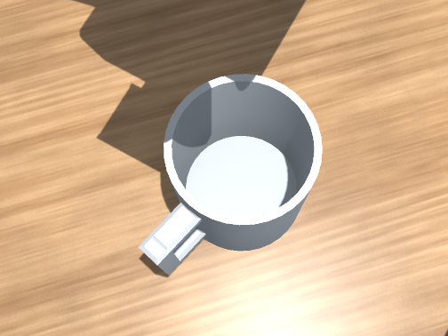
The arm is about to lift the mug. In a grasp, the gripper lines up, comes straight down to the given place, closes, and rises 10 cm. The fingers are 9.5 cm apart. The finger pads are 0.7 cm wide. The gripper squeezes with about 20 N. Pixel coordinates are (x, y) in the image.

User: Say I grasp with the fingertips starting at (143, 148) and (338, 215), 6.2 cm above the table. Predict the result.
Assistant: It's held firmly, and lifts cleanly.
